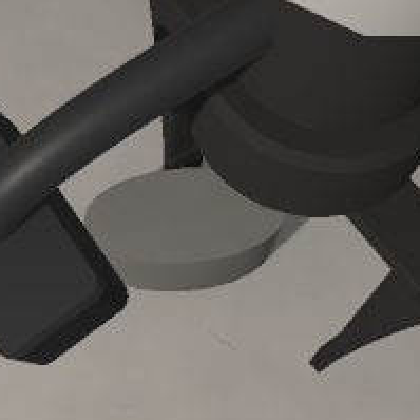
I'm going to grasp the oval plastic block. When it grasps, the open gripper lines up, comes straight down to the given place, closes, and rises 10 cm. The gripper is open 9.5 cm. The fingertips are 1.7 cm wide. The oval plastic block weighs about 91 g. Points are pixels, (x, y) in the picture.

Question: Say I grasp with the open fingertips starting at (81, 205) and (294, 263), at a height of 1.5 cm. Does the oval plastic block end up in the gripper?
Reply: Yes.
